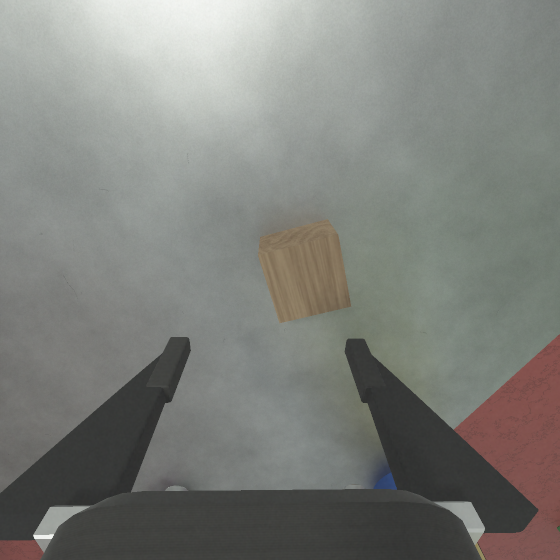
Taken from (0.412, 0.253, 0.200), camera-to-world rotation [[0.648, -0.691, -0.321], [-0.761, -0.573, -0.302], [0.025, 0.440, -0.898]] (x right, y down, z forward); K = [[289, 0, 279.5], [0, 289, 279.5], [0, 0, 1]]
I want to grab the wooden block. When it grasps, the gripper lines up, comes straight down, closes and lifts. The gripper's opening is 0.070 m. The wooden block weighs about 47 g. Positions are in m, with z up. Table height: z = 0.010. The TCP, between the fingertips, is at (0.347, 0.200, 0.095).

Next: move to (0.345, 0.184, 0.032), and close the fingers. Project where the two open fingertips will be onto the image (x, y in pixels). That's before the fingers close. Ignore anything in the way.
(233, 297) and (338, 299)

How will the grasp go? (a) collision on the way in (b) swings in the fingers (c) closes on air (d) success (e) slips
a

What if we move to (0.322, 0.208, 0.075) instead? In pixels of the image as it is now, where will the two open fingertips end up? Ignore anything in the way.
(162, 341) and (294, 342)

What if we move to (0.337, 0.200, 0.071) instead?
(191, 326) and (322, 327)

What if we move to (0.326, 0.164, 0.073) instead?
(234, 375) and (354, 375)
